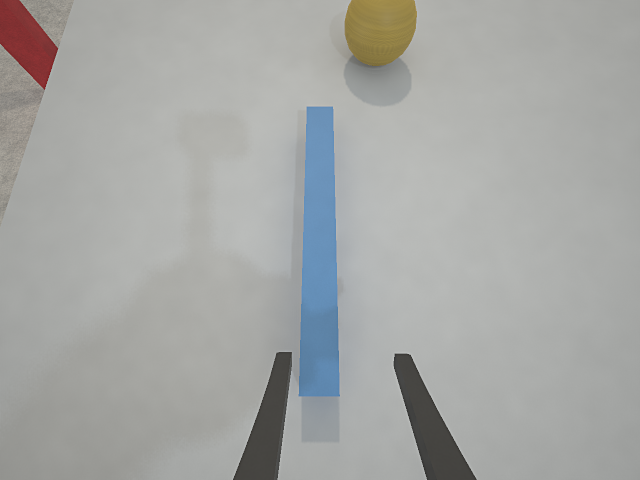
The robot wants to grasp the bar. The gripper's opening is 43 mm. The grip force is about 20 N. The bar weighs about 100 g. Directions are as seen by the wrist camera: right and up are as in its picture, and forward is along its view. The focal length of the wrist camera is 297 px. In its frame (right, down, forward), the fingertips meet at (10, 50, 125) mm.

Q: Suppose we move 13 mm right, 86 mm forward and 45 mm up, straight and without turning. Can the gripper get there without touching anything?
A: No

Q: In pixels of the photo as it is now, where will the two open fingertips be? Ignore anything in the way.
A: (321, 246) and (381, 247)

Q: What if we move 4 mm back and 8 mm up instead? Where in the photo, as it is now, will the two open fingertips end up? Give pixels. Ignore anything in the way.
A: (291, 340) and (396, 342)

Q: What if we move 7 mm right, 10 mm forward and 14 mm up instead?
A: (308, 318) and (403, 319)

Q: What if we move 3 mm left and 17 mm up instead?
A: (284, 316) and (386, 317)

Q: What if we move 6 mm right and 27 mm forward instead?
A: (309, 336) and (393, 337)

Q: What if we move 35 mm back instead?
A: (280, 403) and (423, 405)

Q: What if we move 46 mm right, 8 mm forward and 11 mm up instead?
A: (396, 324) and (492, 326)
